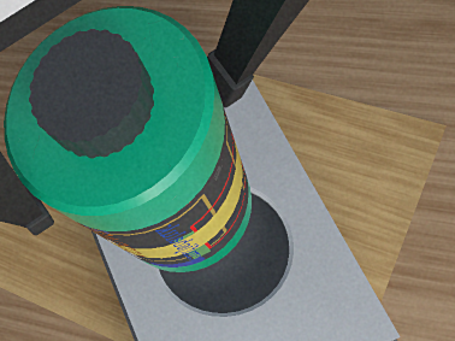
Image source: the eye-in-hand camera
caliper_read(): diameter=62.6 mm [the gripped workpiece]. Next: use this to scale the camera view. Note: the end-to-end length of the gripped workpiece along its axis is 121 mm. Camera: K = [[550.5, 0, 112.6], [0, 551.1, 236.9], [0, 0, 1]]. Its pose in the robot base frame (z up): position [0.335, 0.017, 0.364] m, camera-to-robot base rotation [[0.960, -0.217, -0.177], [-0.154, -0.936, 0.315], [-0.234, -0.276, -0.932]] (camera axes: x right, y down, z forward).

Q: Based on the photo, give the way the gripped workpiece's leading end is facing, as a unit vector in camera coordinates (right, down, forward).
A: [0.33, 0.20, 0.92]
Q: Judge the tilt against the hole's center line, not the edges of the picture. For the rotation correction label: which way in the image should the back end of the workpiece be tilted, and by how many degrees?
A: Right, 6°
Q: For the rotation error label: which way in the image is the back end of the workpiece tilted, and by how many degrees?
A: Left, 6°
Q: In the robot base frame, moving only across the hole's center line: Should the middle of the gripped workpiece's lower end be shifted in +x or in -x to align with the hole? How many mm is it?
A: +x, 12.9 mm
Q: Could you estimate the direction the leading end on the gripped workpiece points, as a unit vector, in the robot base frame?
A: [0.11, 0.05, -0.99]
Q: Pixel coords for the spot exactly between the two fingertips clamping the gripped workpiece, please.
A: [128, 148]
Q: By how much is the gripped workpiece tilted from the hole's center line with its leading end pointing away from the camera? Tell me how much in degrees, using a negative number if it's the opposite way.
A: 3
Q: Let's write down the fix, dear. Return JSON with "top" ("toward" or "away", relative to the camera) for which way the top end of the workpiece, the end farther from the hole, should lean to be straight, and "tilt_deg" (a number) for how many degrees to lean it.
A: {"top": "away", "tilt_deg": 3}
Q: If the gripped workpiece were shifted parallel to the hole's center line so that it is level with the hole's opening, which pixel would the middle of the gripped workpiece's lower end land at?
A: [191, 232]
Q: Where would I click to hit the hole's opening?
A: [220, 246]
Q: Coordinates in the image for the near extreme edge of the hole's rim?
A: [238, 310]
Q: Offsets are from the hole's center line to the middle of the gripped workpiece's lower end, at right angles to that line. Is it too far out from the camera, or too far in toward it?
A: Too far out from the camera, 11.8 mm.
